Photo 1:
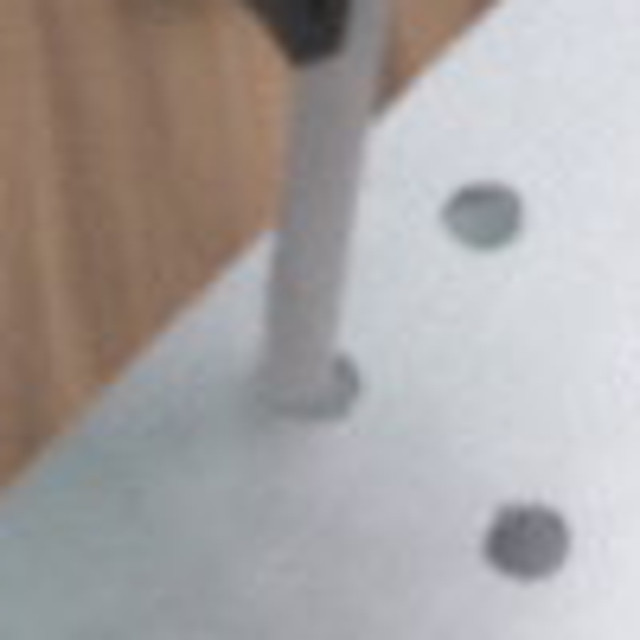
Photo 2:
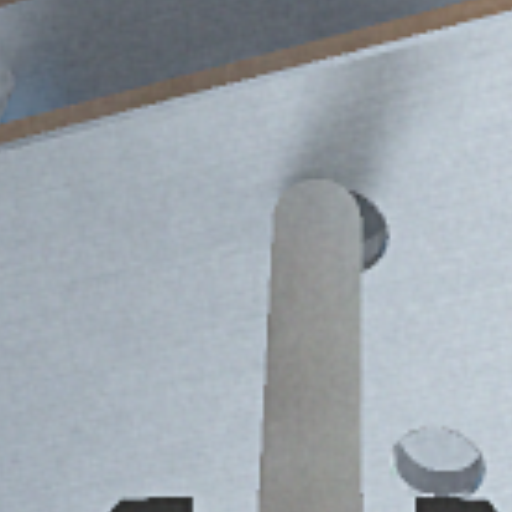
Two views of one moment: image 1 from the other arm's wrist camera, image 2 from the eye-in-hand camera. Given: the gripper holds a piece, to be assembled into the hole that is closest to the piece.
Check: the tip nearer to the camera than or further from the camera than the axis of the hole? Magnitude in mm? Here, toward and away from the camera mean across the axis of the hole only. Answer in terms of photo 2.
Nearer, 1 mm
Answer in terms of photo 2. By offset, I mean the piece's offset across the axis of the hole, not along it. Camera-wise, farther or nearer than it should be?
Nearer
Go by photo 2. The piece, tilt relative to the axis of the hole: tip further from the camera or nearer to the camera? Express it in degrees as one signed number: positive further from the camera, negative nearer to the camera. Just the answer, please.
7
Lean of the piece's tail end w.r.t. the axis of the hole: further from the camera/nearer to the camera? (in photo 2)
Nearer
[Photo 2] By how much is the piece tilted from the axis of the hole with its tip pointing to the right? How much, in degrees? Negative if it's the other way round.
-7
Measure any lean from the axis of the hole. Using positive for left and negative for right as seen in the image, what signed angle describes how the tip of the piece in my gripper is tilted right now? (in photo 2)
7°
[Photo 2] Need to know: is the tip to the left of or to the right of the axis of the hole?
Left
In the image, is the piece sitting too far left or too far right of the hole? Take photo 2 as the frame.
Left
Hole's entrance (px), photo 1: (316, 384)
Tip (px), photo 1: (293, 373)
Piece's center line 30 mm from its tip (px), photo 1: (328, 122)
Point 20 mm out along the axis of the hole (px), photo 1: (320, 255)
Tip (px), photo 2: (317, 218)
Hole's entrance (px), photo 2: (337, 232)
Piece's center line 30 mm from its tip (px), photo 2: (311, 454)
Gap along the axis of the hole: 1 mm
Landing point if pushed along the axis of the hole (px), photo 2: (318, 213)
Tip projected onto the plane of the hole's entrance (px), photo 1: (293, 378)
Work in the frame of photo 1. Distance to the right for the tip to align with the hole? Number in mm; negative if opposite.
2
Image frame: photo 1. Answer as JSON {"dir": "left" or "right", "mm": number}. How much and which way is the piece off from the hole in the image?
{"dir": "left", "mm": 2}
